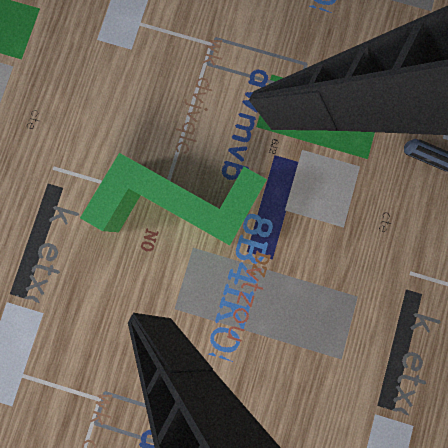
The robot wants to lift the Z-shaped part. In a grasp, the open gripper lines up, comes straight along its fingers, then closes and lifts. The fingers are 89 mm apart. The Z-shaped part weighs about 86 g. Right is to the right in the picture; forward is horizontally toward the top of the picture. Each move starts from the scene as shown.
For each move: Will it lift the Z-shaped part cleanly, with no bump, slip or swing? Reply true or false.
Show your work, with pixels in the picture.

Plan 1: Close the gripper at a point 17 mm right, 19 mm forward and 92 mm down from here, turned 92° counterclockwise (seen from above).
Open fingertips: [186, 176] and [290, 227]
Their height above the table: 18 mm
Way in: clear.
The fingers overlap it by 23 mm from their tips.
Width at the pads: 20 mm
Once gripped, the pads press on it head-on.
Weight: about 86 g
Center of mass: [177, 201]
The pads can hold that.
Answer: true

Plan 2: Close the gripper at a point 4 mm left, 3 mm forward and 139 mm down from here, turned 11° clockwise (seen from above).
Open fingertips: [183, 261] and [242, 189]
Their height above the table: -29 mm
Way in: a finger hits the table at [213, 299].
Answer: false

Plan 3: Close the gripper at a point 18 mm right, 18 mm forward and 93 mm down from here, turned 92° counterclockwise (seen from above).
Open fingertips: [187, 177] and [291, 228]
Their height above the table: 17 mm
Way in: clear.
The fingers overlap it by 25 mm from their tips.
Width at the pads: 20 mm
Once gripped, the pads press on it head-on.
Weight: about 86 g
Center of mass: [177, 201]
The pads can hold that.
Answer: true

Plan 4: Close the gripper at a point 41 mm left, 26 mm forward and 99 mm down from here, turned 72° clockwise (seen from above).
Open fingertips: [109, 184] and [219, 203]
Their height above the table: 11 mm
Way in: a finger hits the Z-shaped part at [87, 218].
Answer: false

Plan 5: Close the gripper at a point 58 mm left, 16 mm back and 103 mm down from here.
Open fingertips: [116, 295] and [170, 197]
Their height above the table: 7 mm
Way in: a finger hits the Z-shaped part at [205, 210].
Answer: false
